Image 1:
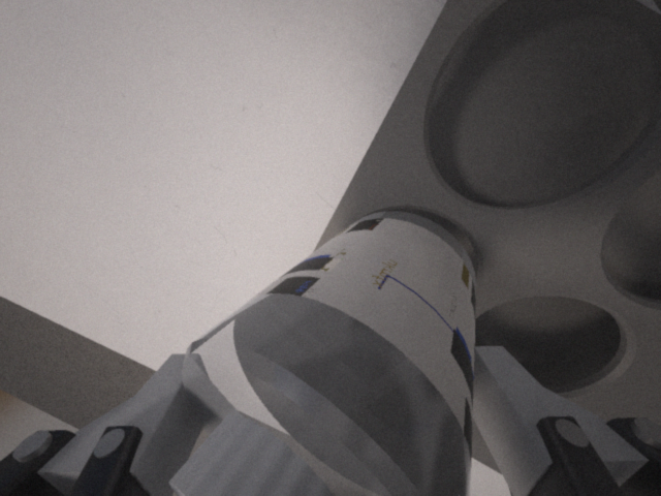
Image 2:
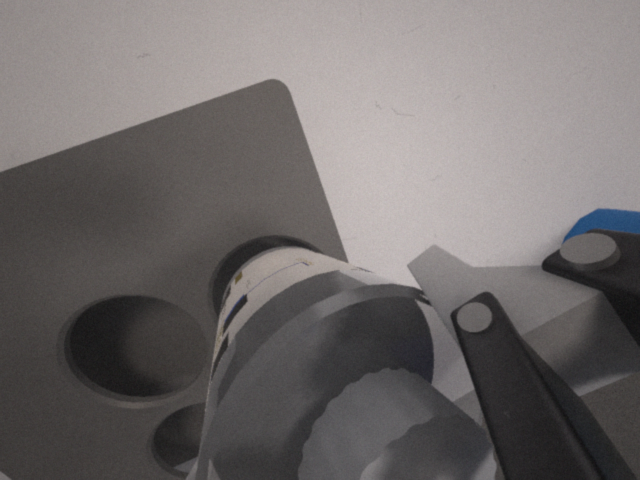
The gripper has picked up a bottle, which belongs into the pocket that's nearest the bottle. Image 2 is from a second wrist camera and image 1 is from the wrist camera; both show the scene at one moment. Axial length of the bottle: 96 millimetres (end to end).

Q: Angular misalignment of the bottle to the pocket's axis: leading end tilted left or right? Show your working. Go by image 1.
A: Leading end at (396, 276)
50 mm back along its center line: (351, 353)
If it were straight, that would be at (394, 368)
The difference has a component of 43.3 px left
At about 3.33 px/mm, that's 43.3 / 3.33 = 13.0 mm
Its back end leans asin(13.0 / 50) = 15° that way, so its leading end points right
=> Right
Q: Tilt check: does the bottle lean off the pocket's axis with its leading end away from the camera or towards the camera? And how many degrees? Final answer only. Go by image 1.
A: 2 degrees away
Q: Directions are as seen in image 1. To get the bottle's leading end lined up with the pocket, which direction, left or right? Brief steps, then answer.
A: Leading end at (396, 276), pocket at (401, 275)
Gap along the axis ≈ 8.2 mm
Pushed straight in, it lands at (396, 267)
Its miss has a component of 5.1 px left
Scale that way ≈ 2.04 px/mm
Offset = 5.1 / 2.04 = 2.5 mm
=> Right
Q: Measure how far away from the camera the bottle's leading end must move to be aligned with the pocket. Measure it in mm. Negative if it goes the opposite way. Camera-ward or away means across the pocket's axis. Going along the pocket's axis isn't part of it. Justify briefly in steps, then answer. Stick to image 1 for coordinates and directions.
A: Image 1: leading end at (396, 276), pocket at (401, 275)
Image 2: leading end at (286, 306), pocket at (277, 298)
Let g be the gap along the axis, d the offset away from image 1's camera, and s the offset to the right in image 1
s ≈ -2.5 mm
In image 1 it looks 0.5 mm out along the axis: 0.54 g + 0.84 d + 0.02 s = 0.5
In image 2 it looks 4.4 mm out along the axis: 0.49 g - 0.48 d + 0.73 s = 4.4
Solving: g = 8.2 mm, d = -4.6 mm
=> +4.6
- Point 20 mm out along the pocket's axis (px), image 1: (401, 300)
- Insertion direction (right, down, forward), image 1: [0.25, -0.44, 0.86]
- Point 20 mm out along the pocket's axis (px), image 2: (276, 318)
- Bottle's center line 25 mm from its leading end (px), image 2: (298, 325)
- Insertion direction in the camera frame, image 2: [-0.17, -0.27, 0.95]
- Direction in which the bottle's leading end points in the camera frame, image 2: [-0.35, -0.07, 0.93]
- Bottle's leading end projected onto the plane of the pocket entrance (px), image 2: (286, 298)
